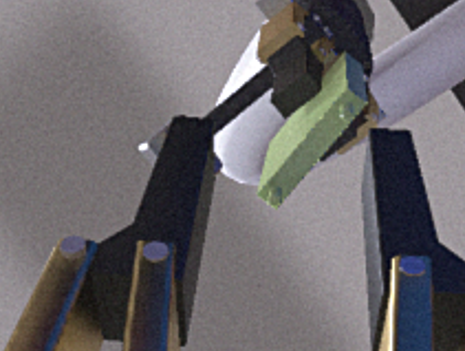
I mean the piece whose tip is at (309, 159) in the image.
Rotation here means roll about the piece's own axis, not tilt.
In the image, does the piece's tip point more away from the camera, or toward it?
toward
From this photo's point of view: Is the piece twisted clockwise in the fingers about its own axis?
no
